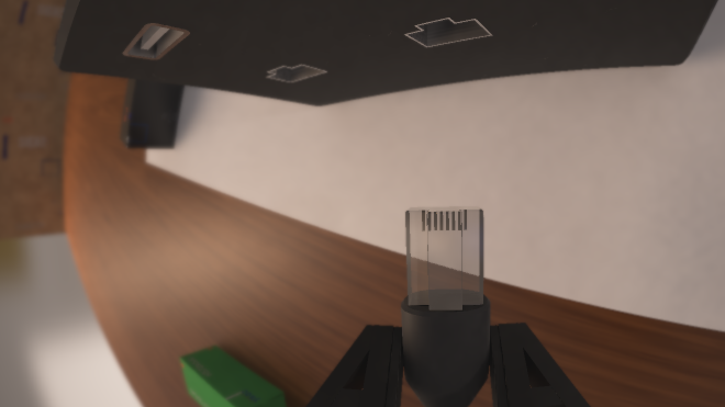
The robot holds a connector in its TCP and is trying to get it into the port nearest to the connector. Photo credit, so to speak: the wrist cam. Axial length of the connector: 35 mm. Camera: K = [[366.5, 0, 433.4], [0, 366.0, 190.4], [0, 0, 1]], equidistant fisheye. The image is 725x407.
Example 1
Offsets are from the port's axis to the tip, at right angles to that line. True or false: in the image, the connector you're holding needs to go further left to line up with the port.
False

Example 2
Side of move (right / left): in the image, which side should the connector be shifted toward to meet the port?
Right
